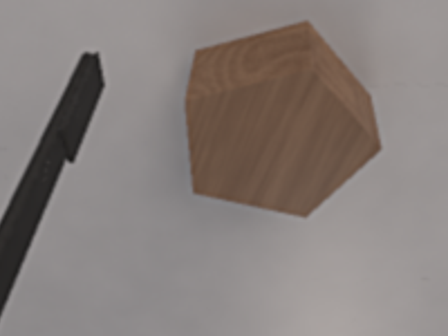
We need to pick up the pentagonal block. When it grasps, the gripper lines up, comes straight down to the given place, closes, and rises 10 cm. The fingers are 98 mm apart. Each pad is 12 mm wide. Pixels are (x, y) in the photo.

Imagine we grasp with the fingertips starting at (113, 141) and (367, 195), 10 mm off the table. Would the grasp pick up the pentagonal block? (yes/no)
yes
